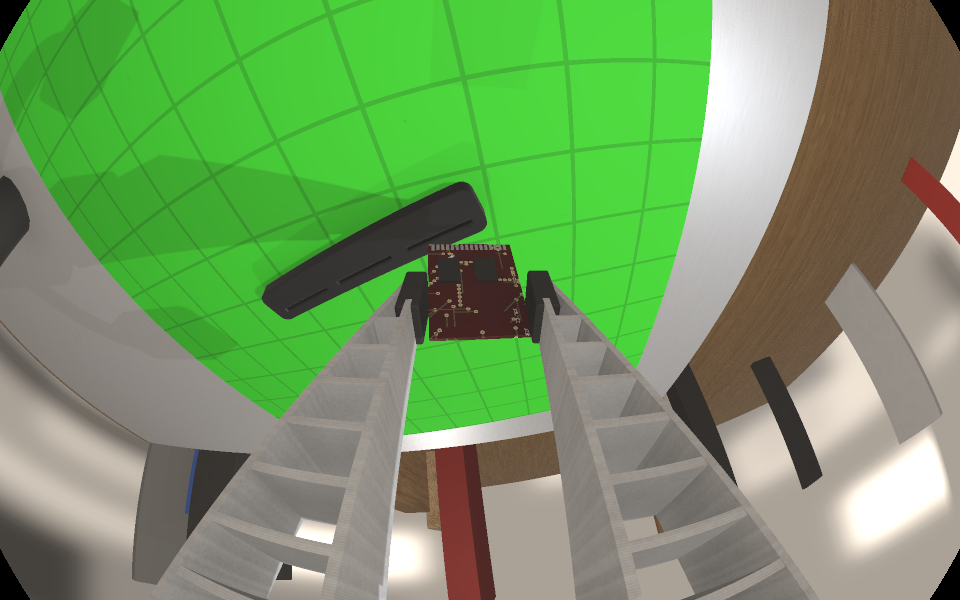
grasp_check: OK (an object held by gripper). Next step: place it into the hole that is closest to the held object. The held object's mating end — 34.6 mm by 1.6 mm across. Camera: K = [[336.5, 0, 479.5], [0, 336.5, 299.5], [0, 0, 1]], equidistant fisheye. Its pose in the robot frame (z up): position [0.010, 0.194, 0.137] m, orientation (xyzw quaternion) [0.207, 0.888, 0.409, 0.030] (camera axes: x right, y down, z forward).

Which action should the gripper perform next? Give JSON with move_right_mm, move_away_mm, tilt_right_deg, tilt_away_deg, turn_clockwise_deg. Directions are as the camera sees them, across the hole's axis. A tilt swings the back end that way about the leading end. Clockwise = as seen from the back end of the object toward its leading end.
{"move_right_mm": -13.4, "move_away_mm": 6.2, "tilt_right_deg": 0, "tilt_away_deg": -1, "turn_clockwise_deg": -29}
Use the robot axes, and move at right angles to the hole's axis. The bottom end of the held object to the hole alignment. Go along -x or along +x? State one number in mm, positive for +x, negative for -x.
14.8
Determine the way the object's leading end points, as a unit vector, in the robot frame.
[-0.01, -0.01, -1.00]
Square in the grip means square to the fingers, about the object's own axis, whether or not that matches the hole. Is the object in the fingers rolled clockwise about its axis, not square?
Yes
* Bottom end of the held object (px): (469, 245)
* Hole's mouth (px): (438, 236)
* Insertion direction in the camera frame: [-0.12, -0.74, 0.66]
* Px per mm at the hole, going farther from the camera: 1.7
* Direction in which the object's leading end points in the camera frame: [-0.11, -0.75, 0.66]
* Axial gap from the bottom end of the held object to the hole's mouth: 17.0 mm
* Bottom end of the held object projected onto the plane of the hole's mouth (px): (465, 222)
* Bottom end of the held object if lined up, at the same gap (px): (439, 259)
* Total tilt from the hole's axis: 1°
